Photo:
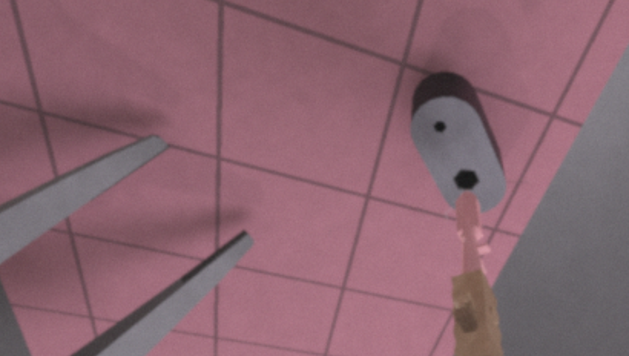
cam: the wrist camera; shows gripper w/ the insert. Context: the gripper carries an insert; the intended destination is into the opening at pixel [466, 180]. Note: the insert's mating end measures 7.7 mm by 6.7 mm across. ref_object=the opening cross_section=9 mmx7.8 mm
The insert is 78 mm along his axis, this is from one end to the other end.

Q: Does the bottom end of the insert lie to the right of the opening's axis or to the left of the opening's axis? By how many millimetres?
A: 0.3 mm left
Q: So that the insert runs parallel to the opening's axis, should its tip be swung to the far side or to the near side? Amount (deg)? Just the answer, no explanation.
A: 2 degrees to the far side
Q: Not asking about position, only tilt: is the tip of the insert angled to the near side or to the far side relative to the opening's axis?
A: Near side
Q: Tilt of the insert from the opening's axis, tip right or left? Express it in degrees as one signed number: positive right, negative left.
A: 0
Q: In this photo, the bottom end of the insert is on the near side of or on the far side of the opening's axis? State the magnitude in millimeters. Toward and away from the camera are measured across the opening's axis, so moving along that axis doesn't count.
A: 8.5 mm to the near side
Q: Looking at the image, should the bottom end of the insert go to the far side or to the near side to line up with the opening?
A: Far side
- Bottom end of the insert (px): (466, 195)
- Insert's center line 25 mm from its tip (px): (471, 250)
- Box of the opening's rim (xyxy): [454, 170, 478, 189]
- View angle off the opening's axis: 34 degrees
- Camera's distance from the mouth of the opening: 18.4 cm
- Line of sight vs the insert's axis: 38 degrees
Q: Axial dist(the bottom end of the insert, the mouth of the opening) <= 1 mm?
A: No
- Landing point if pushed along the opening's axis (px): (463, 159)
